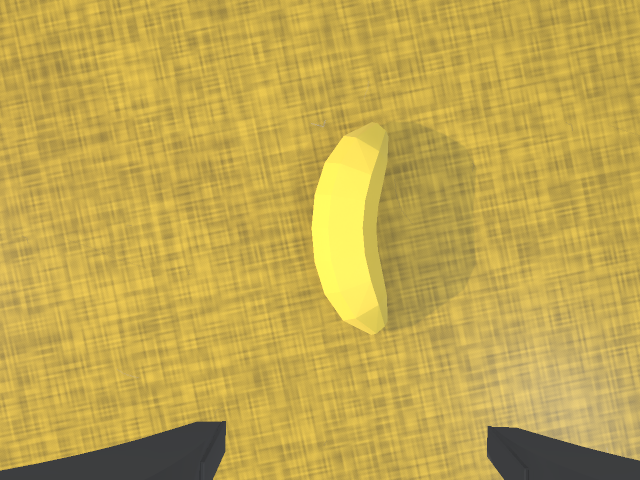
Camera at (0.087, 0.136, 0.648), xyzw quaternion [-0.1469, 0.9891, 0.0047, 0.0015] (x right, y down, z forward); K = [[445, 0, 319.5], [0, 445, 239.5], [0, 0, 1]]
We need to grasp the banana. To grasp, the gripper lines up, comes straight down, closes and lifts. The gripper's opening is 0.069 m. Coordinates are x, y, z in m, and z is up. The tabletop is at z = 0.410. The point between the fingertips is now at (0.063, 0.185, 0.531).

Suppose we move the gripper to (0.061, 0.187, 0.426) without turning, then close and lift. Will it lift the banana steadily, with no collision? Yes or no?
No

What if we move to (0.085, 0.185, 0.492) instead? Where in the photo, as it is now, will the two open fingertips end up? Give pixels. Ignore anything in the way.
(187, 367) and (383, 371)

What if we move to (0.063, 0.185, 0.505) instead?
(243, 400) and (457, 404)

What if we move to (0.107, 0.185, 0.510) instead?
(103, 364) and (324, 368)

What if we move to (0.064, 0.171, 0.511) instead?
(248, 361) and (471, 365)

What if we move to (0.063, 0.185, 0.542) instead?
(216, 456) and (503, 462)

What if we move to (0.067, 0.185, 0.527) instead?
(214, 425) and (467, 430)
